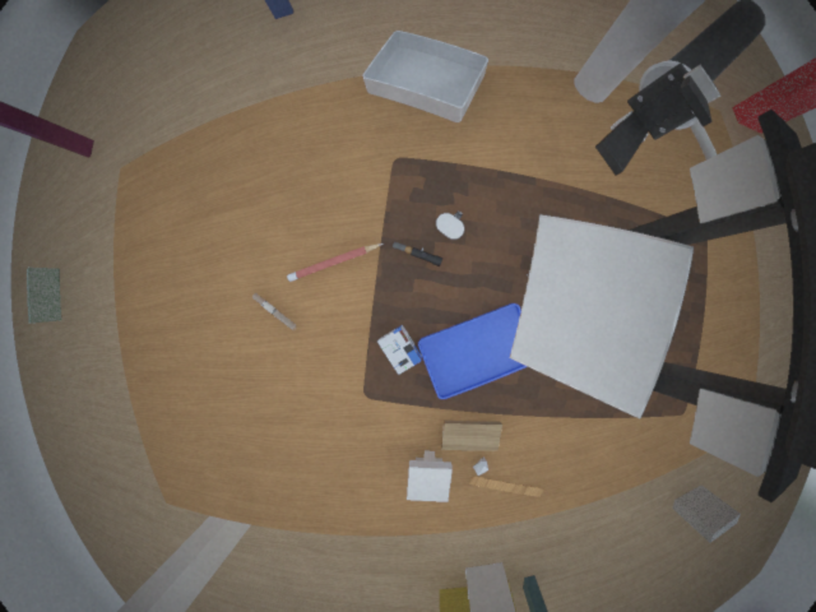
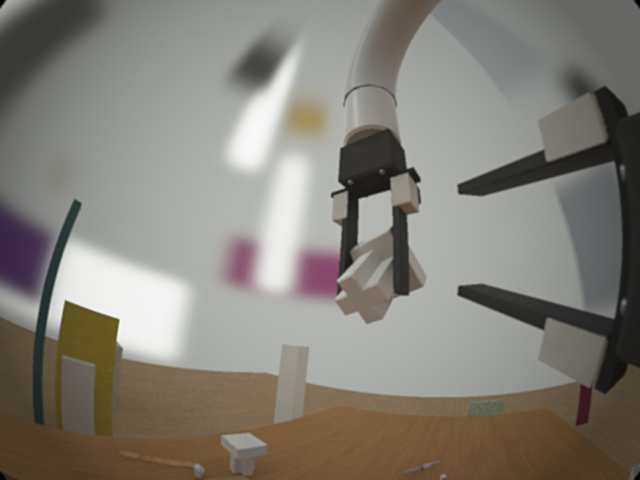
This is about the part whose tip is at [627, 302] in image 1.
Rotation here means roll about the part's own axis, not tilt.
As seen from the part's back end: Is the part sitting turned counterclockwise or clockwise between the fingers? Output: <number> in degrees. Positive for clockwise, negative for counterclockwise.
16.7
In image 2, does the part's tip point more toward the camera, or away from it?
toward
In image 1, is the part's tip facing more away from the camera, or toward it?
away
